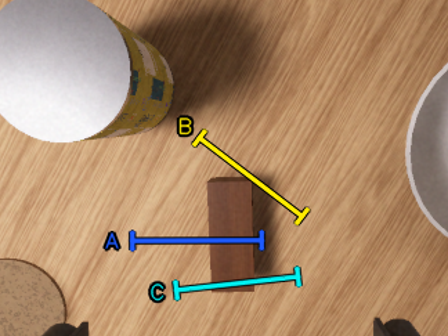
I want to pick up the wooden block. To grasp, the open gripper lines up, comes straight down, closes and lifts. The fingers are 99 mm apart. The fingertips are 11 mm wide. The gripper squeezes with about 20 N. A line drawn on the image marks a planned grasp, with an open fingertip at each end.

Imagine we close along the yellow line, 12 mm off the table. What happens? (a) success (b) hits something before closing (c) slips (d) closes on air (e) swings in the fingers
c
